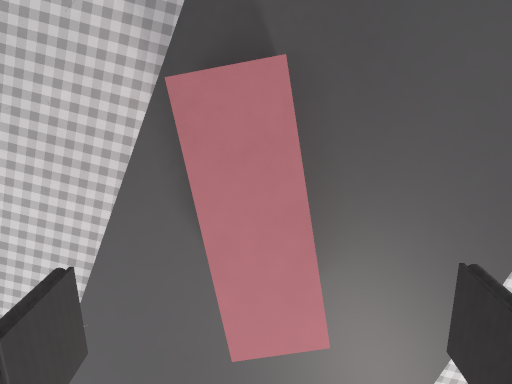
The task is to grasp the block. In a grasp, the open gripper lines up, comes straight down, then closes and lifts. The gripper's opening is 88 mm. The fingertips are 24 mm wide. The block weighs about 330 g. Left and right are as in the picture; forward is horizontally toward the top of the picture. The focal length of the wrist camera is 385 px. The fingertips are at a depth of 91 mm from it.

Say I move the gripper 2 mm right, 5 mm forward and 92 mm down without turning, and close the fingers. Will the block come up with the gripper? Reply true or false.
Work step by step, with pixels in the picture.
Open fingertips: [173, 188] and [363, 186]
Their height above the table: 40 mm
Way in: clear.
The fingers overlap it by 21 mm from their tips.
Width at the pads: 48 mm
Once gripped, the pads press on it about 5° from head-on.
Weight: about 330 g
Center of mass: [256, 203], 11 mm horizontally from the middle of where it's gripped
The pads can hold that.
Answer: true
